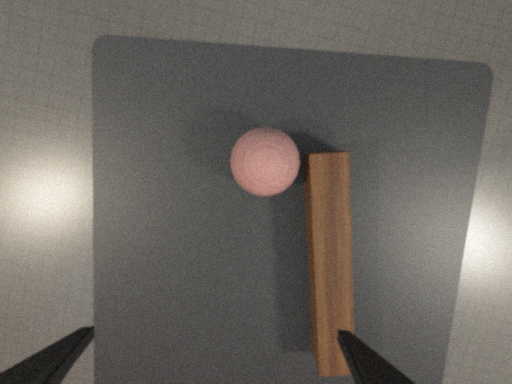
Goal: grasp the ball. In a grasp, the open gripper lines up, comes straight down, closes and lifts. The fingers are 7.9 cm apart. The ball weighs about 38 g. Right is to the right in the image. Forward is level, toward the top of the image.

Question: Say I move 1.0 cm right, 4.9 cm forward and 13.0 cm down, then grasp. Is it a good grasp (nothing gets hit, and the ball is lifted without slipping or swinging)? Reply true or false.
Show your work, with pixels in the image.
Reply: Open fingertips: [190, 157] and [308, 159]
Their height above the table: 4.1 cm
Way in: clear.
The fingers overlap it by 0.8 cm from their tips.
They meet a corner or a slope.
That's too steep for friction to hold.
Answer: false
